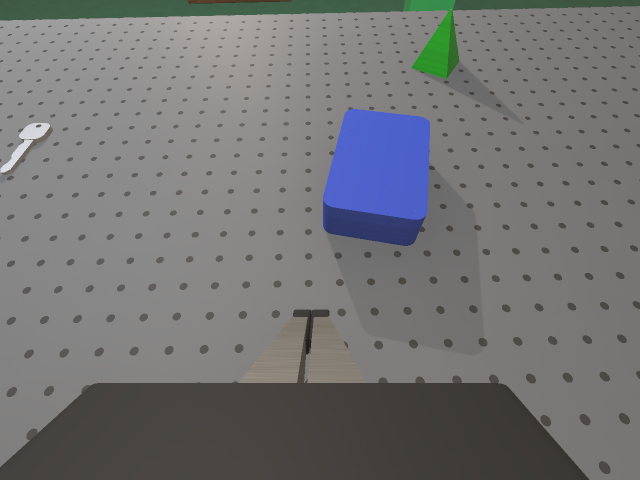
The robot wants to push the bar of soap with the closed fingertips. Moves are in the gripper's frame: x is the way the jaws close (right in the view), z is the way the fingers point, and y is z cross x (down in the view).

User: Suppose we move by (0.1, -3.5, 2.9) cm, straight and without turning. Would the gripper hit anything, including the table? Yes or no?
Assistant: No

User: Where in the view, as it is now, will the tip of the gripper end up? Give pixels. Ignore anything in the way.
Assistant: (314, 231)

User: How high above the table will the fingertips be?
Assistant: 1.8 cm

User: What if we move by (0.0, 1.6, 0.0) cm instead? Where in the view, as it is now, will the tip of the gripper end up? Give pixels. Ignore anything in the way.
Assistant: (311, 348)

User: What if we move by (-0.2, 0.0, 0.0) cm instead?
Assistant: (307, 316)

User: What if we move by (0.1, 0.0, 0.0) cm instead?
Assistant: (314, 316)
